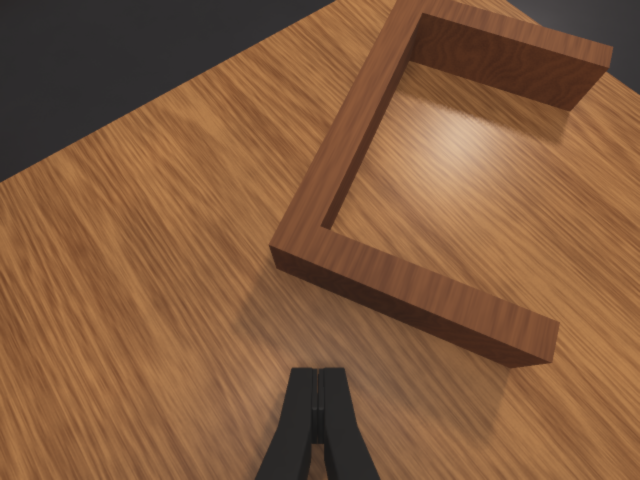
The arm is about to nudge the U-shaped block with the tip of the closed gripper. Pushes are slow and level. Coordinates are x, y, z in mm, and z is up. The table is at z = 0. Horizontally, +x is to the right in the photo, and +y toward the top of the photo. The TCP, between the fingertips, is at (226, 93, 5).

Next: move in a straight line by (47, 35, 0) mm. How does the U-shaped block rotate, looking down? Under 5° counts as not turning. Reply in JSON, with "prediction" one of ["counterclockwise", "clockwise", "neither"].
{"prediction": "counterclockwise"}
